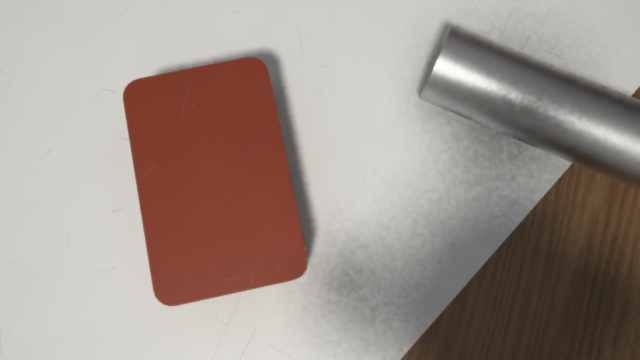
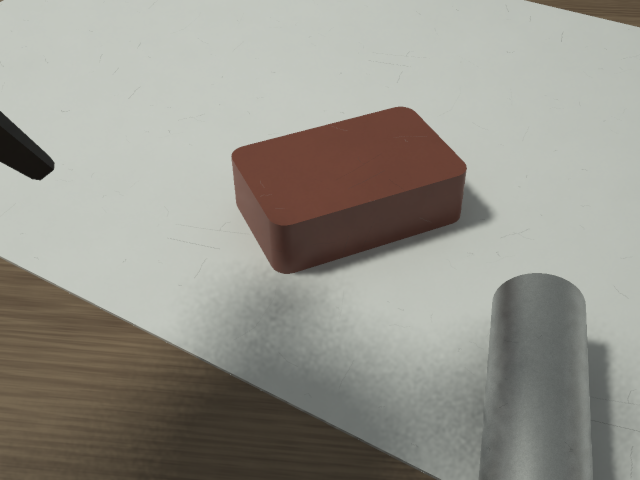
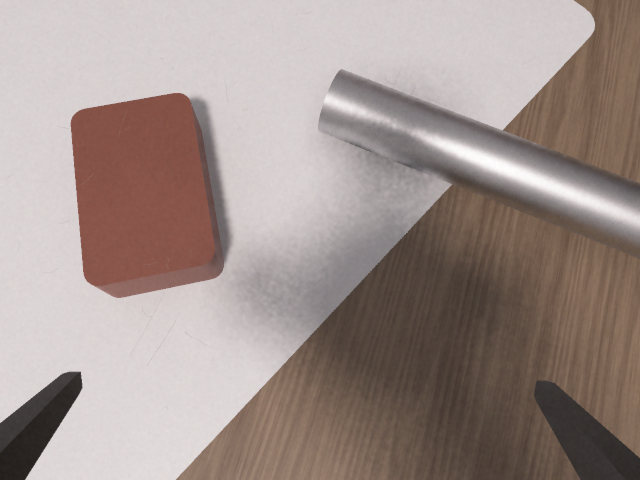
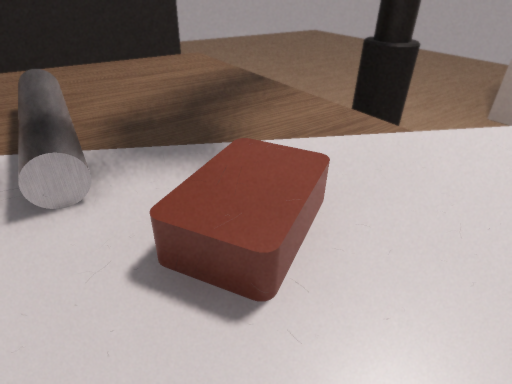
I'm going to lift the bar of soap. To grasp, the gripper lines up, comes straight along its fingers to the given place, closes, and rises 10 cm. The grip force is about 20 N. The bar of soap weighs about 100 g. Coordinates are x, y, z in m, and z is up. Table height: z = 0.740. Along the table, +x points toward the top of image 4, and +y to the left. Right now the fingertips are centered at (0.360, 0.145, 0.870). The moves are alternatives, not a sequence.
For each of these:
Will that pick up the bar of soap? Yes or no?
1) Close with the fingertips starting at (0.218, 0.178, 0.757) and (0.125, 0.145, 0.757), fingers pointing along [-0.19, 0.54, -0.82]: No
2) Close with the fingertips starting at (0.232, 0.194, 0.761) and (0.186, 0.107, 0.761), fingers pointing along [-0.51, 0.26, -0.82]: Yes
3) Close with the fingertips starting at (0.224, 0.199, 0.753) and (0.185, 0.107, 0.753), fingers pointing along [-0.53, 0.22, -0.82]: Yes
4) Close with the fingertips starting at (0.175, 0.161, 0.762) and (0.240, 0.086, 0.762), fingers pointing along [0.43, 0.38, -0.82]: No
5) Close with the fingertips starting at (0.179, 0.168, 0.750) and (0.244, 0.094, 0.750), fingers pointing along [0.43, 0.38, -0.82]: No
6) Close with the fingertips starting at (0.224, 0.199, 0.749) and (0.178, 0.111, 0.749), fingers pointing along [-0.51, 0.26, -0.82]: Yes
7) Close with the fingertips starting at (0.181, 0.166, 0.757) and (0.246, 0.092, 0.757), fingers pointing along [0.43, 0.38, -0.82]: No
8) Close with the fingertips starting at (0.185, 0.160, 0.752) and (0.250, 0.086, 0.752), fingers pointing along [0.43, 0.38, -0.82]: No
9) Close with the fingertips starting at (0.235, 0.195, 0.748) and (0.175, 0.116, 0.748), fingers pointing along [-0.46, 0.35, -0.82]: Yes
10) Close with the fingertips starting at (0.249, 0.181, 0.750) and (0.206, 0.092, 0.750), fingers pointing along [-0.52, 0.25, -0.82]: Yes
